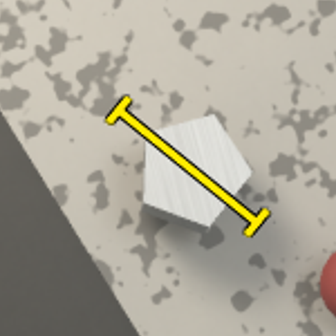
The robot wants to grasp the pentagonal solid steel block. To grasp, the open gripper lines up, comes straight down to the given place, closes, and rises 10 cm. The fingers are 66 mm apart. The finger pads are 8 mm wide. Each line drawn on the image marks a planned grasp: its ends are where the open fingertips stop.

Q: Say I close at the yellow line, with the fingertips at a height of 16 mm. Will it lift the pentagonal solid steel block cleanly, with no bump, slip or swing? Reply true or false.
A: true
